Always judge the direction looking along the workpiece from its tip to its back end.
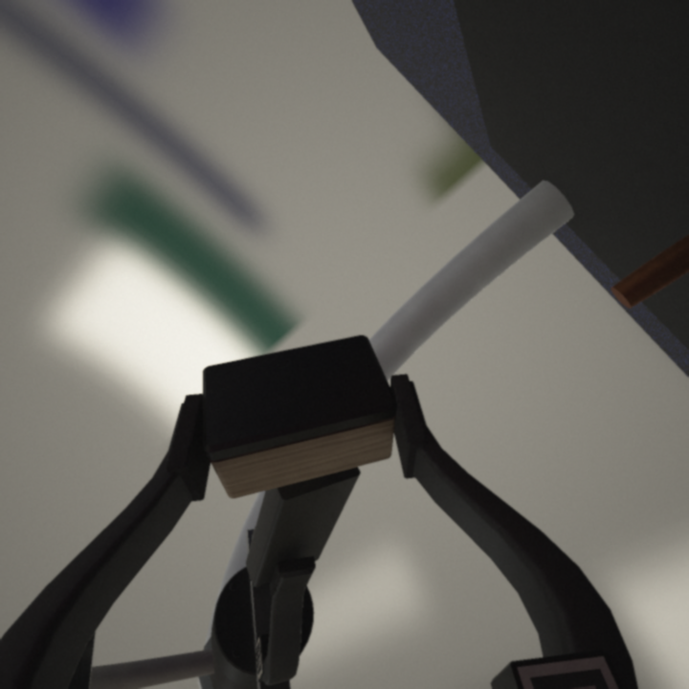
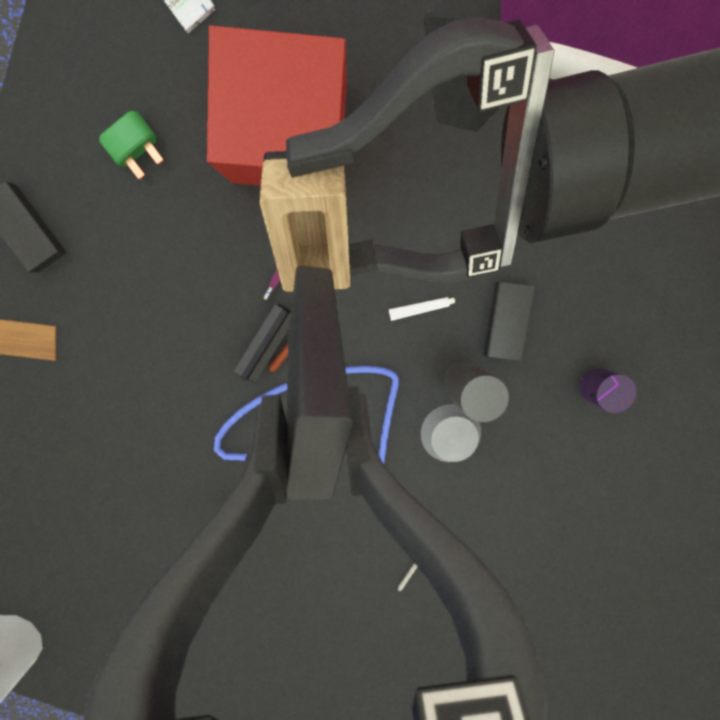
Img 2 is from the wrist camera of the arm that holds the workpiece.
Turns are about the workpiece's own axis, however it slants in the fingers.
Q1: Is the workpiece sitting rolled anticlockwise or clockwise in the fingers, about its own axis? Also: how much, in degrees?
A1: 14 degrees anticlockwise
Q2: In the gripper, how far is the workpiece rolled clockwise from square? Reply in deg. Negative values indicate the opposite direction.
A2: -14
